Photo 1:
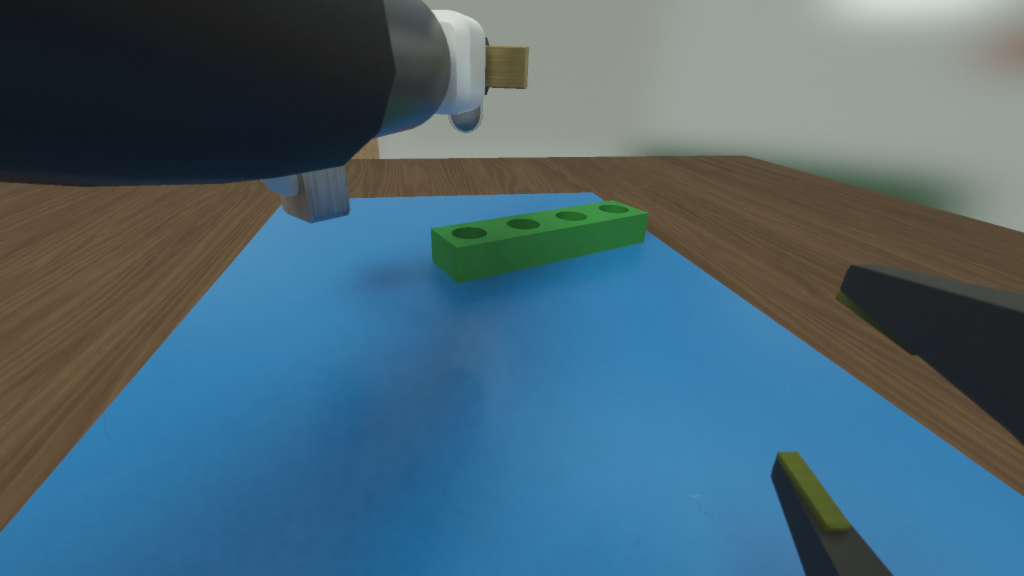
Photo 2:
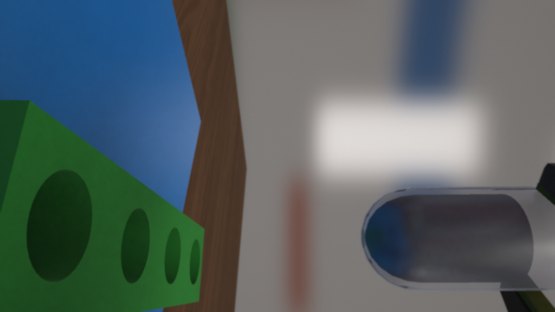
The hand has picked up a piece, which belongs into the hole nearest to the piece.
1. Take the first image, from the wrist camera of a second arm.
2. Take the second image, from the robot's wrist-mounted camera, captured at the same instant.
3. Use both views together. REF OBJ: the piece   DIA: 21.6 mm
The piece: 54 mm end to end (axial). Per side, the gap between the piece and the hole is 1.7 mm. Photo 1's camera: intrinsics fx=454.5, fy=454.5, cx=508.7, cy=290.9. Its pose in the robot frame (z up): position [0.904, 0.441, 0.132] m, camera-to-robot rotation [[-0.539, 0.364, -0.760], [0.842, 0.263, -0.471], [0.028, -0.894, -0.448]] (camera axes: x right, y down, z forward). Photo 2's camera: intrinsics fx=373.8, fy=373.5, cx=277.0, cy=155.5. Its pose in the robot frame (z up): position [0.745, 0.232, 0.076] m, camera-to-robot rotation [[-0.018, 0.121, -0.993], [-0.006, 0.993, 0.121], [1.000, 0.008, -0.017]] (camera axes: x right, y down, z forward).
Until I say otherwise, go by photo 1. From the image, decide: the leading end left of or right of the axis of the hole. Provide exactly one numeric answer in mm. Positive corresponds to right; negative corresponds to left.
-1

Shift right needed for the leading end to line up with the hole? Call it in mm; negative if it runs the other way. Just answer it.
1

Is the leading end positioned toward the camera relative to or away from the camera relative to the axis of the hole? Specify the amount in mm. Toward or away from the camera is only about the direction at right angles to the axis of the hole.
Toward, 4 mm

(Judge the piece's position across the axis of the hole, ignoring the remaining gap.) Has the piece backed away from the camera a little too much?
No
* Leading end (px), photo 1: [466, 132]
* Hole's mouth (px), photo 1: [469, 232]
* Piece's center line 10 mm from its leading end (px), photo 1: [465, 115]
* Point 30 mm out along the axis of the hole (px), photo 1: [468, 190]
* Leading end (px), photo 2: [363, 238]
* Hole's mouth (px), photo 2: [64, 224]
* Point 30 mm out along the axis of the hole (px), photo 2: [195, 225]
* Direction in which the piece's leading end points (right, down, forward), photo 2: [-1.00, 0.01, 0.03]
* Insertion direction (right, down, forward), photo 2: [-1.00, -0.01, 0.02]
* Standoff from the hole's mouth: 67 mm
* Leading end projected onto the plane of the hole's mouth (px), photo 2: [54, 234]
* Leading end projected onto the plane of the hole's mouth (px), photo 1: [467, 234]

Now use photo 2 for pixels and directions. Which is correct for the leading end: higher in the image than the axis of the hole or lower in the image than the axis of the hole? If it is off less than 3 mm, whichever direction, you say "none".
none

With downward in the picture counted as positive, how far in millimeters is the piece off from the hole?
+2 mm
